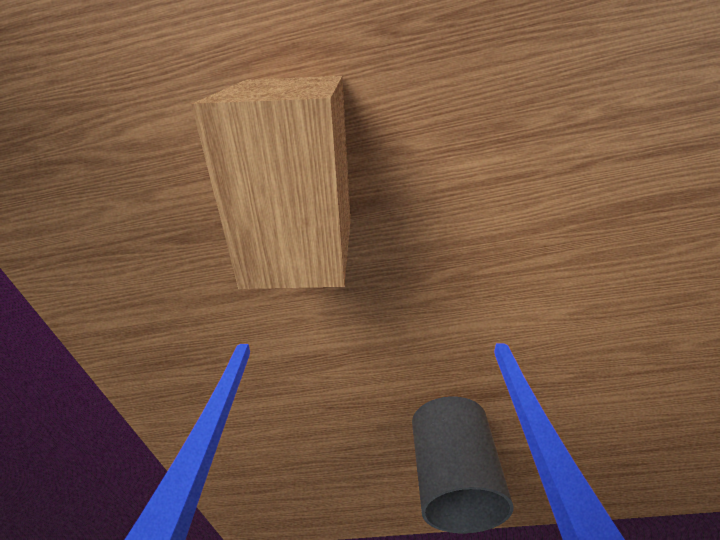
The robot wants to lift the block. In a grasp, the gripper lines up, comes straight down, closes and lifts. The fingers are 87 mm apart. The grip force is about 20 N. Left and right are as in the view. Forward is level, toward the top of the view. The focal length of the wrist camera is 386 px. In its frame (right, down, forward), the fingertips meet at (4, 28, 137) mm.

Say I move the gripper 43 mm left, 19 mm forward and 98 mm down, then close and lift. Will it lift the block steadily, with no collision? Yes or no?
Yes

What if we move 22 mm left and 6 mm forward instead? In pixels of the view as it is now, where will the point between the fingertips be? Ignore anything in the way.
(307, 334)

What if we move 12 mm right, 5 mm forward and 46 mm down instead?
(397, 267)

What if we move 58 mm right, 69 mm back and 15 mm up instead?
(509, 497)

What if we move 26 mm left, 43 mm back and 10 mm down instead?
(309, 404)

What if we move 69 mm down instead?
(370, 251)

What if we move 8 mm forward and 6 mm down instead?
(371, 320)

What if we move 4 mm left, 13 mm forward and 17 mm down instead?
(360, 288)
